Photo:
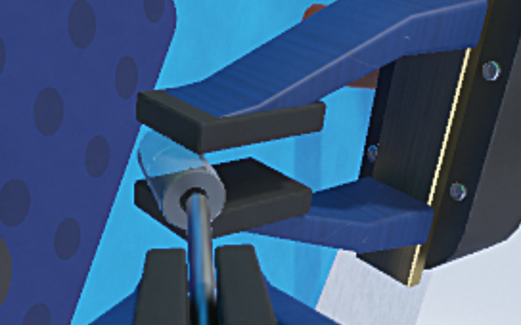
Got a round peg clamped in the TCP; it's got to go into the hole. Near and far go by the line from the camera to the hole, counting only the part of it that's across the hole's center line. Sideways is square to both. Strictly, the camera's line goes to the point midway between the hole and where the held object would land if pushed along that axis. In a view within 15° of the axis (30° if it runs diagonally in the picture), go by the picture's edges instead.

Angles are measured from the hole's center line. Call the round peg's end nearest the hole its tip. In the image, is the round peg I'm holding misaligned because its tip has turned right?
Yes

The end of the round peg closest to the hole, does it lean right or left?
It leans right.

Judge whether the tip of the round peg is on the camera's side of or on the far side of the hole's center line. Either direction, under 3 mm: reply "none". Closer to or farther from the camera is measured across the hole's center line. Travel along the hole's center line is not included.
none

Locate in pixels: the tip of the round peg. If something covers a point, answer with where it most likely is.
[197, 203]

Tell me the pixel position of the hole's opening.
[193, 201]

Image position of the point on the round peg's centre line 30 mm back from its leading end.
[203, 301]

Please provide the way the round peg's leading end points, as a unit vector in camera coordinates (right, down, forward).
[-0.04, -0.67, 0.74]

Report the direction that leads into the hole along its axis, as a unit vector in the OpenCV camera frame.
[-0.28, -0.58, 0.77]

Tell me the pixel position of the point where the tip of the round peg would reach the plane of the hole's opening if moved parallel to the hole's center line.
[192, 195]

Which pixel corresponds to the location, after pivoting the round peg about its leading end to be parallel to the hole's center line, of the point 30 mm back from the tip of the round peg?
[244, 285]
